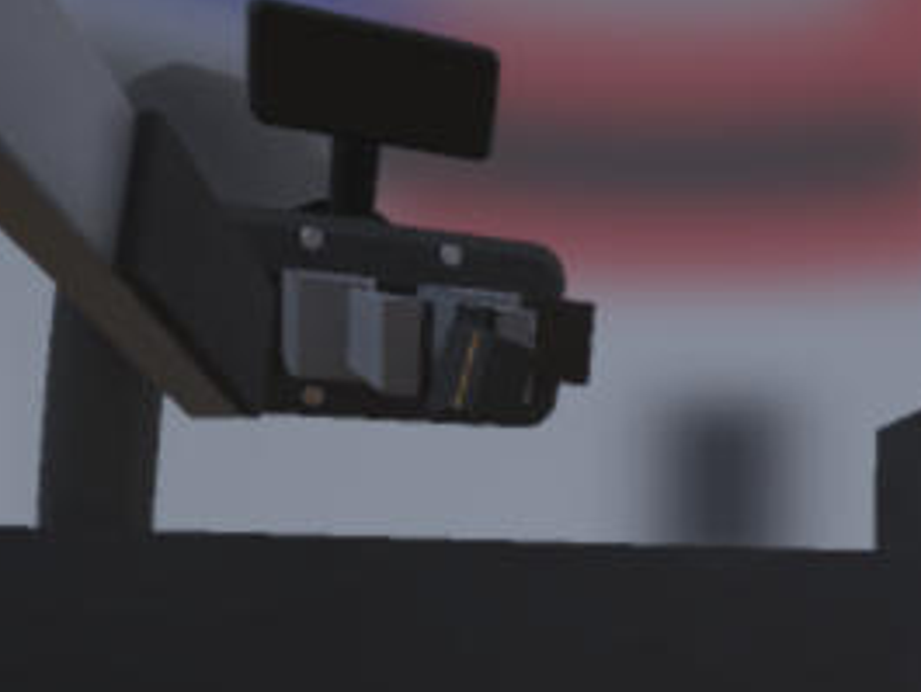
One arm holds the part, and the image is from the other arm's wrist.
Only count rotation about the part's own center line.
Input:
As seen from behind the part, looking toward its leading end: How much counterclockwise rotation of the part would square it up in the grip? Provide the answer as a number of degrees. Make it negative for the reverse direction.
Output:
-14
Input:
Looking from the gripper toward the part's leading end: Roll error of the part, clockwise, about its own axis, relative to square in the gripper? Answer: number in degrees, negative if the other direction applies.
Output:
-14
